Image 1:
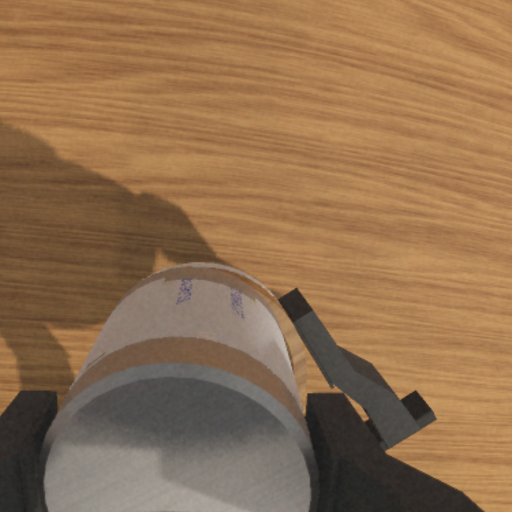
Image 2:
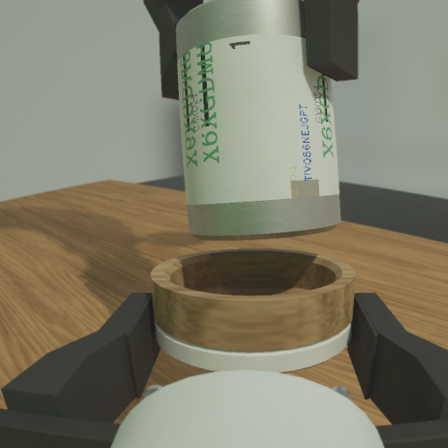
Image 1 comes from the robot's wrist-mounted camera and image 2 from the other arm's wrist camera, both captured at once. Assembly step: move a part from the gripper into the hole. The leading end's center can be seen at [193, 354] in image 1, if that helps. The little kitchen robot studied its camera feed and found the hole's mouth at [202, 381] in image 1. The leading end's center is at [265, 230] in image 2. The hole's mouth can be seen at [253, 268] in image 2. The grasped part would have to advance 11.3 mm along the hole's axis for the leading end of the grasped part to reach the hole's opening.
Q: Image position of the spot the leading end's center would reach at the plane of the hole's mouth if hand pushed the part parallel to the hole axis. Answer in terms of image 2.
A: [265, 259]
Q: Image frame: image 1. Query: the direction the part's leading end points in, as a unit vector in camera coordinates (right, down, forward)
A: [0.04, -0.35, 0.93]
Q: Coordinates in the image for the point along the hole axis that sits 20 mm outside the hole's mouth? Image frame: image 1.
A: [206, 406]
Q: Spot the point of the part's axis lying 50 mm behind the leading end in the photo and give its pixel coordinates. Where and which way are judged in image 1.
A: [184, 426]
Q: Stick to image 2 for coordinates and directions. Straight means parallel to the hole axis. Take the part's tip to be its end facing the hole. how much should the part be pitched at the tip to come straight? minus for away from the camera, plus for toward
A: -3°
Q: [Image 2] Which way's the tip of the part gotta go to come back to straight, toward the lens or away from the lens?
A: Away
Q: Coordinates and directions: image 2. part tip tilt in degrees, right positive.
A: 4
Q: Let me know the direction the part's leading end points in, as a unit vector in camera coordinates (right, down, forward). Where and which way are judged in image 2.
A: [0.07, 0.98, 0.18]
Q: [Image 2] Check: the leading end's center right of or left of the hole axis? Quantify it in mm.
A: Right, 4.5 mm
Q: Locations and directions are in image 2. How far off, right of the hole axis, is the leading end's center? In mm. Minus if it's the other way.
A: 4.5
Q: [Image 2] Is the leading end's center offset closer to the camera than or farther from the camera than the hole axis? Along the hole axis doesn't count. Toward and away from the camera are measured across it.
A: Farther
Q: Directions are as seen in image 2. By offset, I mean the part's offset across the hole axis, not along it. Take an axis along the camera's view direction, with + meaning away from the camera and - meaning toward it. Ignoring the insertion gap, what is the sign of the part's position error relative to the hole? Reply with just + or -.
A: +
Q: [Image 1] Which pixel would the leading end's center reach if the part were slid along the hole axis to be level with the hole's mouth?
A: [191, 342]
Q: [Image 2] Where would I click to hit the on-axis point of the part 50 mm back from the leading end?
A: [255, 99]
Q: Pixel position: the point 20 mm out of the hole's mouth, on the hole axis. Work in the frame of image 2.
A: [252, 211]
